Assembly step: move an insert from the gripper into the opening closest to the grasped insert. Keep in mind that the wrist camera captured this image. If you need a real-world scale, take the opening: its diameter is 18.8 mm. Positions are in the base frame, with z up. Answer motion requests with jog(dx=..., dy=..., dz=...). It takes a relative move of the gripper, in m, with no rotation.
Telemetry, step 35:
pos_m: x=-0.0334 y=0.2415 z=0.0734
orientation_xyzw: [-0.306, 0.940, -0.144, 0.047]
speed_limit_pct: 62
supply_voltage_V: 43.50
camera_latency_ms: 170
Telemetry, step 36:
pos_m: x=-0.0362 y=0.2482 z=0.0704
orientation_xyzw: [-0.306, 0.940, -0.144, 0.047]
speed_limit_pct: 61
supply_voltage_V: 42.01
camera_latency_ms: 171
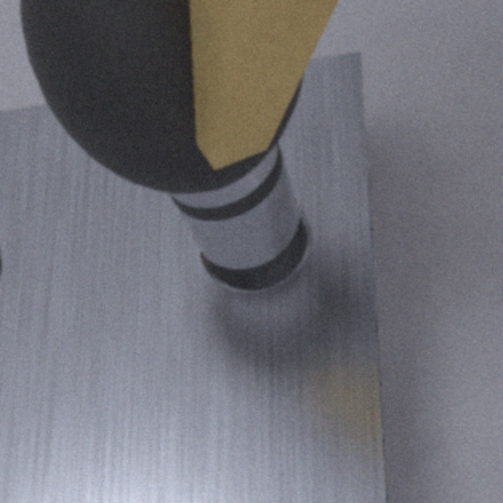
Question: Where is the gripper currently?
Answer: x=-0.0362 y=0.2482 z=0.0704
